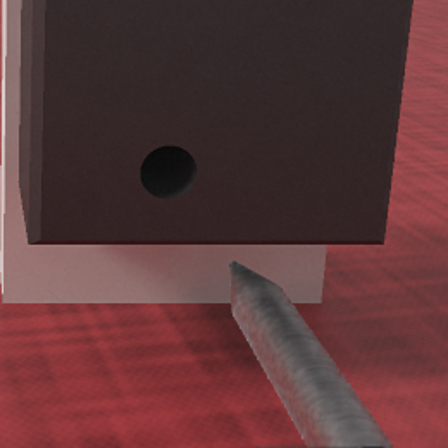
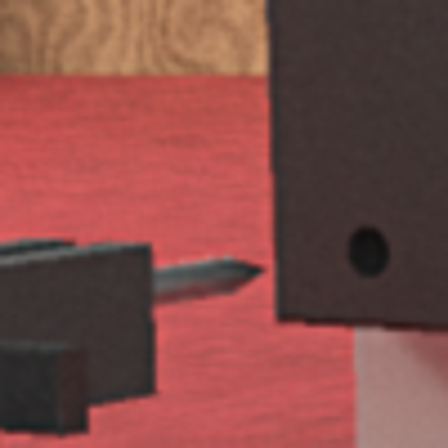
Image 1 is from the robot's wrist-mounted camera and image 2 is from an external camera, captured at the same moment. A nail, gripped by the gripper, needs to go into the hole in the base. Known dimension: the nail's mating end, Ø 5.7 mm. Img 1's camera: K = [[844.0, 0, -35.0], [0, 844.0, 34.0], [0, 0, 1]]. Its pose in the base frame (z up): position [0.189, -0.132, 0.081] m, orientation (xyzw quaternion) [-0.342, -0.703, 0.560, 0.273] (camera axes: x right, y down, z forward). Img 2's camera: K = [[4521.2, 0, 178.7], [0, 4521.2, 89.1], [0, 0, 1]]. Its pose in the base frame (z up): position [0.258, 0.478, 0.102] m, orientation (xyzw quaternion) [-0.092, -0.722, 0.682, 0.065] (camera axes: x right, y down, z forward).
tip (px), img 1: [233, 264]
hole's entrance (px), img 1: [168, 172]
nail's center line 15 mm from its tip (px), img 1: [282, 342]
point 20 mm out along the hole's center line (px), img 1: [207, 236]
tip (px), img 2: [264, 269]
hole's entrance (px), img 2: [368, 251]
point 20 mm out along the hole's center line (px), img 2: [286, 264]
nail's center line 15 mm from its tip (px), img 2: [200, 280]
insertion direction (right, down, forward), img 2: [0.63, -0.07, 0.77]
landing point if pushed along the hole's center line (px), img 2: [373, 252]
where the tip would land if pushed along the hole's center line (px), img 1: [175, 172]
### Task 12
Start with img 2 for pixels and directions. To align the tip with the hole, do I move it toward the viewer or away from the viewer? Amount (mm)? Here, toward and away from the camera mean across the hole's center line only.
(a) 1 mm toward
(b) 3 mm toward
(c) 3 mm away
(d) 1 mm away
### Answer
d
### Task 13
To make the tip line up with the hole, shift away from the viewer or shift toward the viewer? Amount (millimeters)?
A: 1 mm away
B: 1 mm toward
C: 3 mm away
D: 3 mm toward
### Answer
A
